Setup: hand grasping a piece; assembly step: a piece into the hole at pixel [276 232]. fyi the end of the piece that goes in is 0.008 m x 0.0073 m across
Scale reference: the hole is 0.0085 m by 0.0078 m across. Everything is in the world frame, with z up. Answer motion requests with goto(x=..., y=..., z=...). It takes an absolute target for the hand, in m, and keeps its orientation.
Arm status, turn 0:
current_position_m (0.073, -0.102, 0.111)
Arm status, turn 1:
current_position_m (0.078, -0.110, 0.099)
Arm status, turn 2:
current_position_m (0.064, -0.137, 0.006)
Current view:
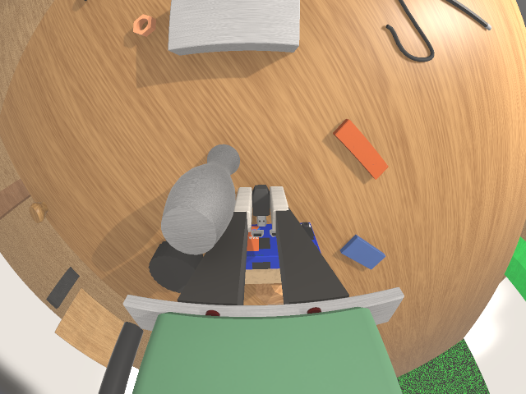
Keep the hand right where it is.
goto(x=0.064, y=-0.137, z=0.006)

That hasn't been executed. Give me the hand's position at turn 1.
(0.078, -0.110, 0.099)
